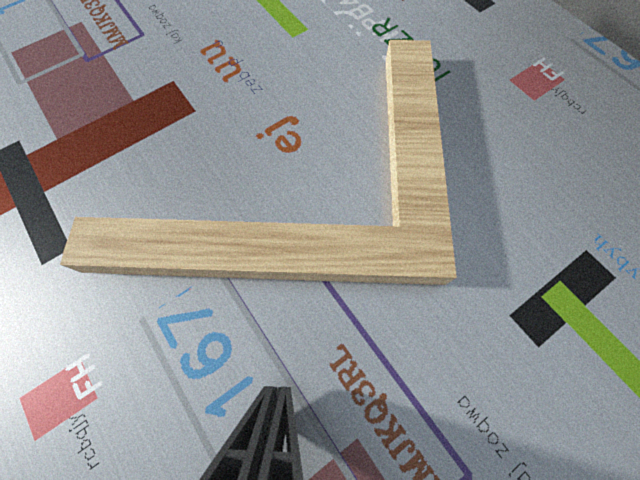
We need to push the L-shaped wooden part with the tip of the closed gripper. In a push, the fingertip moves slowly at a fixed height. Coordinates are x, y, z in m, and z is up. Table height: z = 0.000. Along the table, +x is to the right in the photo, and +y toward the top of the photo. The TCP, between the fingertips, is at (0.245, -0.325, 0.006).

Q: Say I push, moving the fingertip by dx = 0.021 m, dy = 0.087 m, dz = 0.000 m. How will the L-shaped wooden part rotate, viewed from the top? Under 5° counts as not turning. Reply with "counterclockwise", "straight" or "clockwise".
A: straight

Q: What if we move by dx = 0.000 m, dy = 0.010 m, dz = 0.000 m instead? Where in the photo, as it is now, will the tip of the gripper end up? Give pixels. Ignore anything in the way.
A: (278, 373)
